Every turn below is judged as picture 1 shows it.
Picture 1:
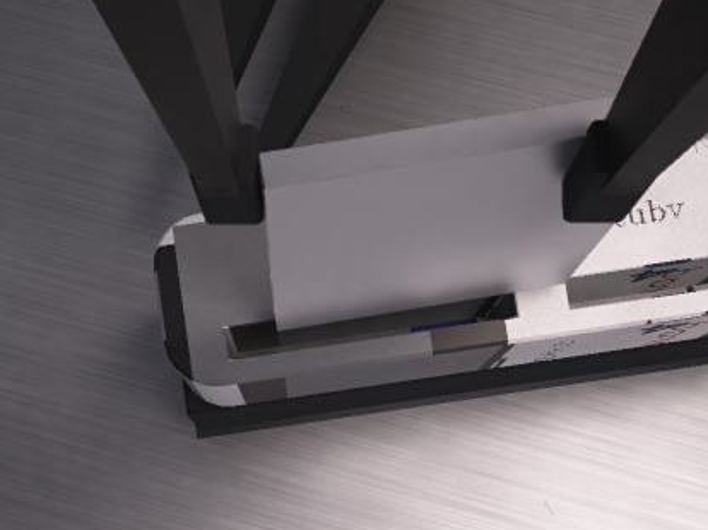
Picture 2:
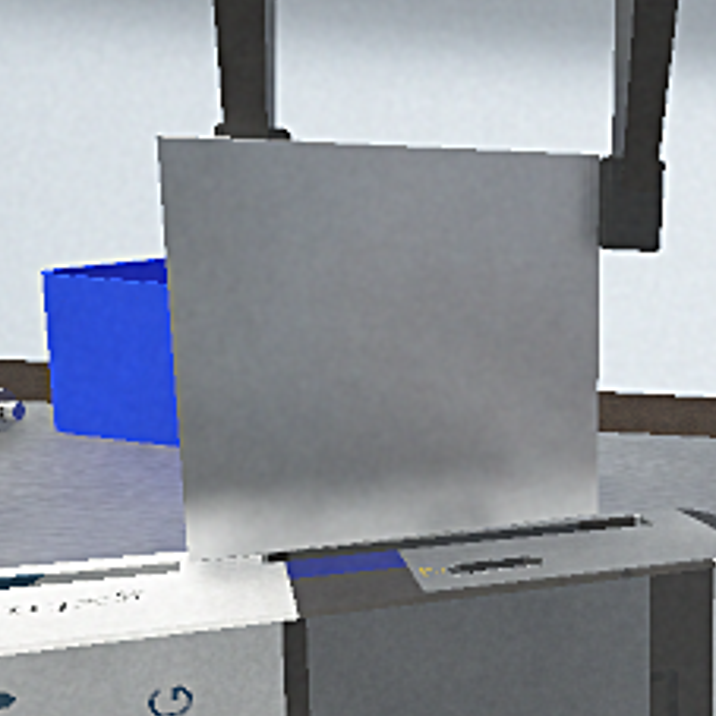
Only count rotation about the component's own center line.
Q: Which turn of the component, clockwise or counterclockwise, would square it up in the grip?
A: clockwise
